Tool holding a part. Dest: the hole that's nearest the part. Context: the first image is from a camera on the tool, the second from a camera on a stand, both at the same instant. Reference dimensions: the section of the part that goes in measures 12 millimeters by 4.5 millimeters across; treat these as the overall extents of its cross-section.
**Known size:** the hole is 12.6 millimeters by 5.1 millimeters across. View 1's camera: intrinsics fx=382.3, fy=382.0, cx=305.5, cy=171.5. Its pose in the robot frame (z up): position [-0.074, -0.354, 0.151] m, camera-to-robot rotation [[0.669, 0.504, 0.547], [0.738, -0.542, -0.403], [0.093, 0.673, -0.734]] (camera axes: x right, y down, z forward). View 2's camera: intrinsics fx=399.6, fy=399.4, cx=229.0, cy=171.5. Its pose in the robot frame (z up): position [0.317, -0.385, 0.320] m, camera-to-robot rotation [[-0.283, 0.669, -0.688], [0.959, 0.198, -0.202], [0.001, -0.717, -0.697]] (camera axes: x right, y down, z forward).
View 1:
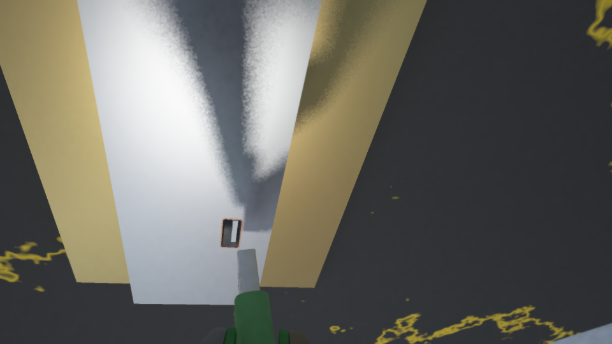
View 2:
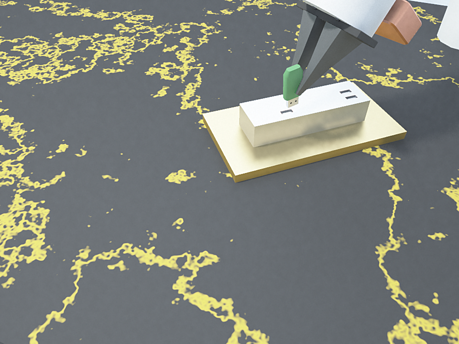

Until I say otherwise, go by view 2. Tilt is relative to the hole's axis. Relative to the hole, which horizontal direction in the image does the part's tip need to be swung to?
Left

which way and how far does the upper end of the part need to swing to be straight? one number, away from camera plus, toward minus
+11°

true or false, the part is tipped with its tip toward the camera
false

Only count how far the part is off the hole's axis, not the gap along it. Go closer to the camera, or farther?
Farther.
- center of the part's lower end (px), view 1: (245, 259)
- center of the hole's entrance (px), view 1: (231, 233)
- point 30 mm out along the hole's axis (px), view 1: (224, 337)
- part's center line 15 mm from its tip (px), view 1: (251, 316)
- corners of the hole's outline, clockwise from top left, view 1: (223, 218), (242, 220), (238, 247), (220, 246)
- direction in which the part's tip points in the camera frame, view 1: [-0.19, -0.79, 0.59]
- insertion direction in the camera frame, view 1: [-0.09, -0.67, 0.73]
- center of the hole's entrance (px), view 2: (286, 111)
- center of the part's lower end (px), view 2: (292, 104)
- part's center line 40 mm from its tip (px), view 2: (293, 73)
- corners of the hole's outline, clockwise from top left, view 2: (279, 111), (291, 109), (293, 111), (282, 114)
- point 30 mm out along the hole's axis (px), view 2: (289, 86)
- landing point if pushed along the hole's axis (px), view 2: (290, 113)
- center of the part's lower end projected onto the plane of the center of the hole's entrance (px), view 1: (246, 228)

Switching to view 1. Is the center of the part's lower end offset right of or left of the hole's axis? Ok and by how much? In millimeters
right, 4 mm
